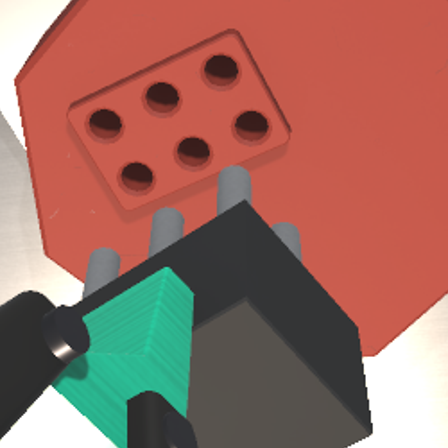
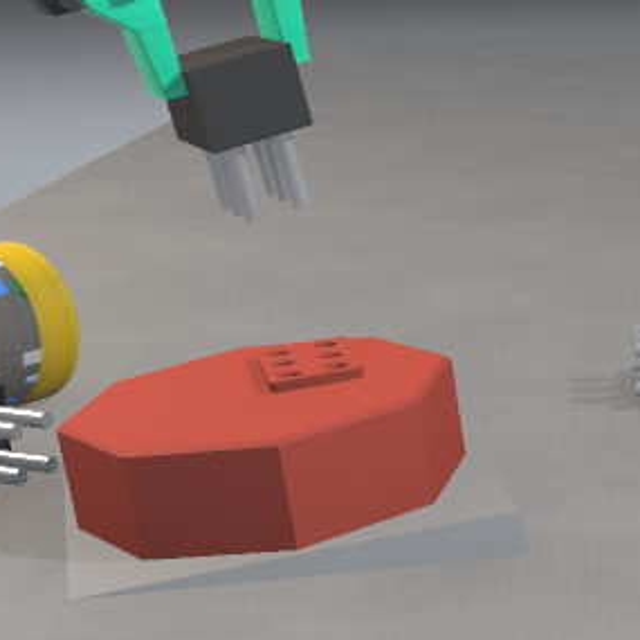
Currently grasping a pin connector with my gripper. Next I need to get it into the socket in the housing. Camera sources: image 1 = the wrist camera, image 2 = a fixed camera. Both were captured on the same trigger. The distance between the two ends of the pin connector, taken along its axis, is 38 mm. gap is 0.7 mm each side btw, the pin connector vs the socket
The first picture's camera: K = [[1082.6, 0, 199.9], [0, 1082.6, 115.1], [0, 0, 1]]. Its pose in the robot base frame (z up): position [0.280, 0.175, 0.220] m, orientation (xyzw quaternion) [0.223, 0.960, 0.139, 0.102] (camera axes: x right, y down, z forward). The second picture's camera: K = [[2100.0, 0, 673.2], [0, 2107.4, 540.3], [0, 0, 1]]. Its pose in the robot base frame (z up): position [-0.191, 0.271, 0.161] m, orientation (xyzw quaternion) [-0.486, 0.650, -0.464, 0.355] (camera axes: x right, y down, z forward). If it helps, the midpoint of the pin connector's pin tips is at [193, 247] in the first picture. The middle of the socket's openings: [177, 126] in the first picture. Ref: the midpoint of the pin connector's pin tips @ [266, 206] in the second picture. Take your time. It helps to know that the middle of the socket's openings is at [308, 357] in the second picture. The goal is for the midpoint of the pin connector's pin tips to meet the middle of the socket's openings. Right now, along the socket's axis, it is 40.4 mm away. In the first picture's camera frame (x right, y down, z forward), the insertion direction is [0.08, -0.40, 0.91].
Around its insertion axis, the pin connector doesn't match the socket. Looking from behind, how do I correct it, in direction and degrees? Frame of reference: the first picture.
Clockwise by 9°
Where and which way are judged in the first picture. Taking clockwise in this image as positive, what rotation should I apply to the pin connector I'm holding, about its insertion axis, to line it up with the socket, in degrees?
+9°
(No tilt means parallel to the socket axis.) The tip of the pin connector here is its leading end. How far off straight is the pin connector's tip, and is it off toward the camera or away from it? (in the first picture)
5°, toward the camera
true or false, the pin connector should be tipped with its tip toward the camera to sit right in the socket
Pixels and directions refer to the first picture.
false
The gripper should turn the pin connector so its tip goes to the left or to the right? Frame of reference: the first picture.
So the tip goes to the right.
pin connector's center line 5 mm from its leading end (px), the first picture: [192, 268]
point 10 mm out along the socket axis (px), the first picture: [171, 150]
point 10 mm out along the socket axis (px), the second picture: [301, 319]
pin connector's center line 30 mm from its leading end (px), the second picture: [230, 85]
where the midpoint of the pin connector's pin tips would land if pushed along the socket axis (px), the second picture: [294, 365]
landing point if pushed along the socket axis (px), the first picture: [213, 133]
